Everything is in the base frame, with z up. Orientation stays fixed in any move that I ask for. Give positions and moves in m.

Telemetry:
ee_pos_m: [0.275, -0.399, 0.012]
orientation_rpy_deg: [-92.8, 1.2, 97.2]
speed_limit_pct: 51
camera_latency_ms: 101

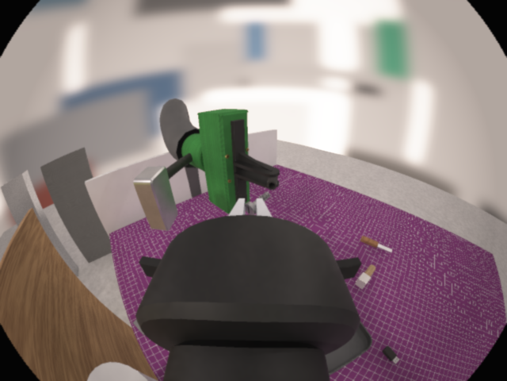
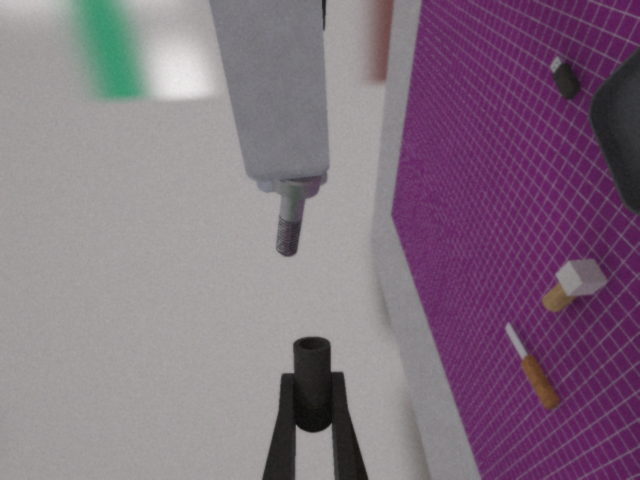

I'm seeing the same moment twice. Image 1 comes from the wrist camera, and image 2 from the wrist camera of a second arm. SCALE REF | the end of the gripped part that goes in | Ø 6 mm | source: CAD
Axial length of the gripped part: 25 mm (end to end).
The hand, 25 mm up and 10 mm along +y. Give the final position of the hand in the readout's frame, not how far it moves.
[0.275, -0.389, 0.037]
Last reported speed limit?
51%
